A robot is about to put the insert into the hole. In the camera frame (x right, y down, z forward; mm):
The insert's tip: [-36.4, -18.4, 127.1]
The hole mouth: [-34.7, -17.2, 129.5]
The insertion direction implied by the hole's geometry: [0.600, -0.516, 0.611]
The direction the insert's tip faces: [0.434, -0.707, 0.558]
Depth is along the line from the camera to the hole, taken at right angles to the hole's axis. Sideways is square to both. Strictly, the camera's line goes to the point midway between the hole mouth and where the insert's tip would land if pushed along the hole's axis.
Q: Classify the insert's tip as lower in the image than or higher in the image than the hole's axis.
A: higher
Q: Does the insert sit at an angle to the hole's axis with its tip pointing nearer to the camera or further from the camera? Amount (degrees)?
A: 2 degrees further
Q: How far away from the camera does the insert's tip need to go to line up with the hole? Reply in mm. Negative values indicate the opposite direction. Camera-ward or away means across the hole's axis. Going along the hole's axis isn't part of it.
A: 0.9
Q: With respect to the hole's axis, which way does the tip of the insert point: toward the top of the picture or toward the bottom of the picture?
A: up
